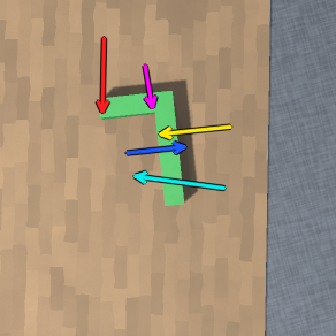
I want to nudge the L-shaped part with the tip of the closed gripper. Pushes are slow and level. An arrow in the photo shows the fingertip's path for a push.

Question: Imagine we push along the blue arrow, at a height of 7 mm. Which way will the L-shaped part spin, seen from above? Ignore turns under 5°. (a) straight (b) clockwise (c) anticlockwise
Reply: c
